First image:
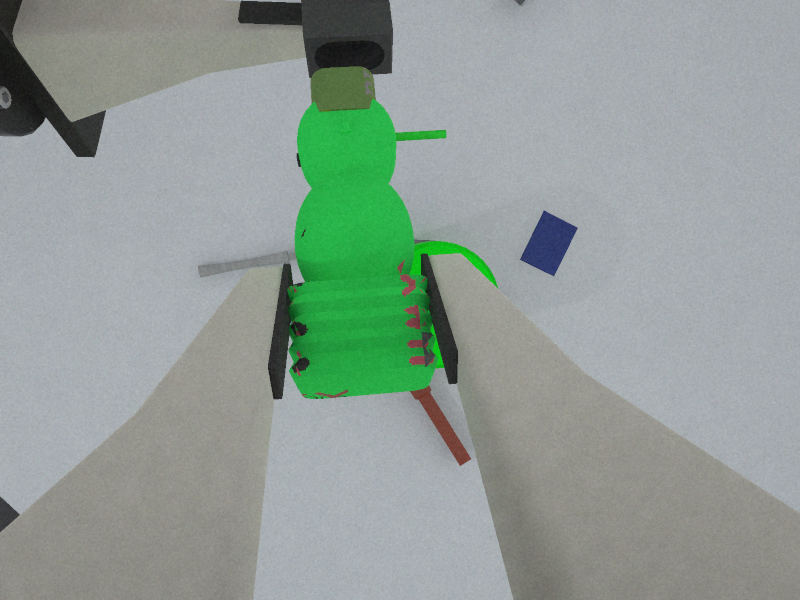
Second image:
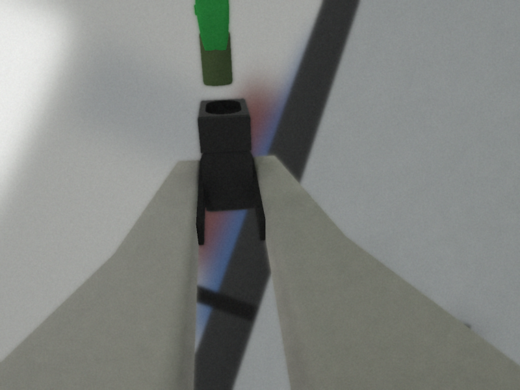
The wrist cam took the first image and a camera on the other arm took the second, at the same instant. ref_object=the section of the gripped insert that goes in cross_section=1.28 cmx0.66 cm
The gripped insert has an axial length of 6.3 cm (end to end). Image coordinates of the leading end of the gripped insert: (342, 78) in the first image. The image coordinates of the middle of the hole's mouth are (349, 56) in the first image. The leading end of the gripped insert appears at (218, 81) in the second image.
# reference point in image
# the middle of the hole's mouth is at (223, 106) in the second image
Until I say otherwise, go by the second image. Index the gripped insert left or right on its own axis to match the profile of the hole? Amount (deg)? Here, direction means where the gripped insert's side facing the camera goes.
0.0°
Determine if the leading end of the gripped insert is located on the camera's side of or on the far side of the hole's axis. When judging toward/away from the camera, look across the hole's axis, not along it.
camera's side
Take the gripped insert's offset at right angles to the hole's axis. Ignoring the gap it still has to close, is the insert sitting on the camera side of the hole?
Yes
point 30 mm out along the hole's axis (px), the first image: (360, 180)
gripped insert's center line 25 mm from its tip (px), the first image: (350, 184)
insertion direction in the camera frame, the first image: [-0.10, -0.92, 0.37]
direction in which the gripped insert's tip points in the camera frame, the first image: [-0.10, -0.92, 0.37]
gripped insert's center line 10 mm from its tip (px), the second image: (214, 34)
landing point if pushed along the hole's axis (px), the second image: (220, 108)
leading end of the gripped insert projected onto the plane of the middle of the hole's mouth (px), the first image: (340, 54)
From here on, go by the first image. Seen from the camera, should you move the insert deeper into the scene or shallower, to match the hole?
Deeper
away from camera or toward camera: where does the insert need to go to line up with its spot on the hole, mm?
away from camera, 0.8 mm
